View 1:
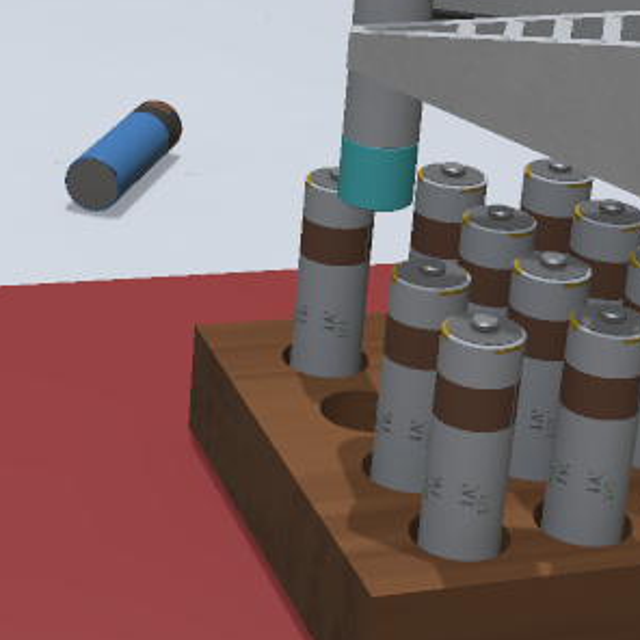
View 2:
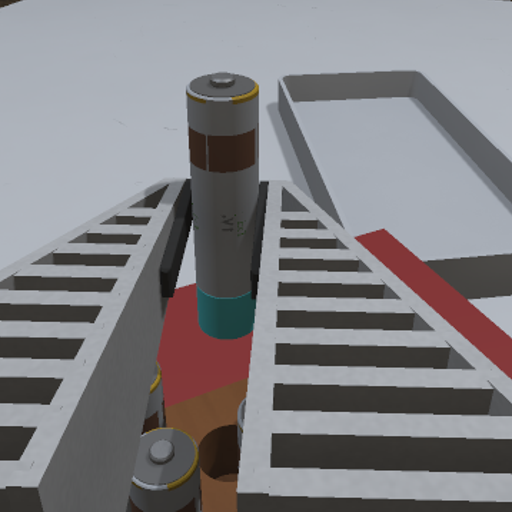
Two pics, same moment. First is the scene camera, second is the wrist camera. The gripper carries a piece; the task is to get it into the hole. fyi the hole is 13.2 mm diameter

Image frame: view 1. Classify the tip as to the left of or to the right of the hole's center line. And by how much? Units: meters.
0.0016 m left
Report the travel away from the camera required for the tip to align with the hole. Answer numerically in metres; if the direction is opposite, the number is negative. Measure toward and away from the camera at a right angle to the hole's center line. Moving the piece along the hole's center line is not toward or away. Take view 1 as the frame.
-0.0003
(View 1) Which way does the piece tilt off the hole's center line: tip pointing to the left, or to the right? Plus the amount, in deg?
0°
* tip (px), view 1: (374, 199)
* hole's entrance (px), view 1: (365, 410)
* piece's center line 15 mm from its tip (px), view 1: (384, 95)
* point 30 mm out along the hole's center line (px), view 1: (385, 215)
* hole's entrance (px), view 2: (230, 452)
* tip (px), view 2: (228, 320)
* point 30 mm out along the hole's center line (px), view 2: (226, 335)
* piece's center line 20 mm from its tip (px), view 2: (226, 224)
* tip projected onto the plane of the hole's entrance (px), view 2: (232, 445)
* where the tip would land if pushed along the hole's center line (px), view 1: (354, 408)
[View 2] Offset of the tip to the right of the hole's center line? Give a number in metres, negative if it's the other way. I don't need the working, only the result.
0.0004
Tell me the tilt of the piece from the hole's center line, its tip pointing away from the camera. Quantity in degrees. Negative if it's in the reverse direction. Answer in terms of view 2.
0
